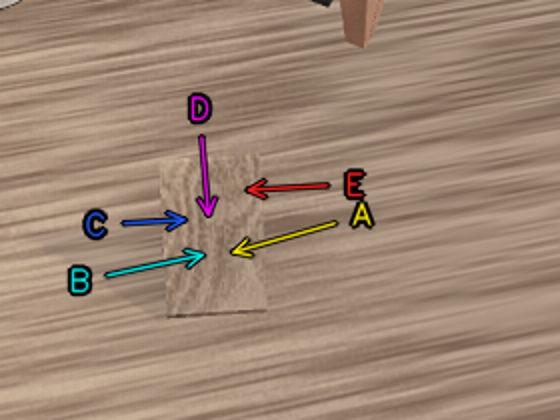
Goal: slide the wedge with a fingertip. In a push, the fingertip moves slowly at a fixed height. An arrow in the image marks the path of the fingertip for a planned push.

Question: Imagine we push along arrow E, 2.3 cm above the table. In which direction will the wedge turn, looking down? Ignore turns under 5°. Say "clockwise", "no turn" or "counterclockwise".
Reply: counterclockwise
